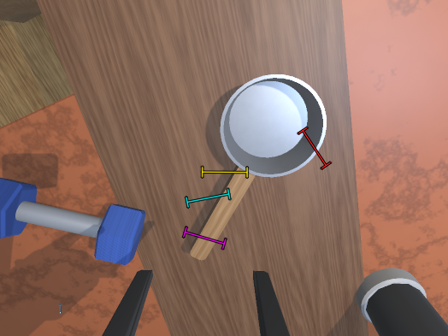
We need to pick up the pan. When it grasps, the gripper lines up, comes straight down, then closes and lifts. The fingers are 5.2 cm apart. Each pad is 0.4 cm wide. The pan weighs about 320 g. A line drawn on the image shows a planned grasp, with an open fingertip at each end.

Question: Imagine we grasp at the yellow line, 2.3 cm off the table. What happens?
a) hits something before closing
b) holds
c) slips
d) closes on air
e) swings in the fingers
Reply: a
